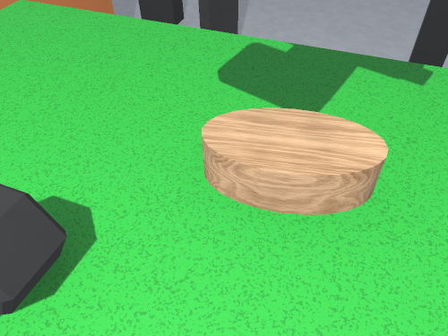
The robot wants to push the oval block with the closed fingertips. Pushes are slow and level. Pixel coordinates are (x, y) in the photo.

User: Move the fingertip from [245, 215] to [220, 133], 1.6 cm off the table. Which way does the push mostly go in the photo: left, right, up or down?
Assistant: up

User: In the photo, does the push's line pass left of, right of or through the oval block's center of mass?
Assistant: Left of it

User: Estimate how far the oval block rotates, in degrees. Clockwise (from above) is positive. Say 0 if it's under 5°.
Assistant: 42
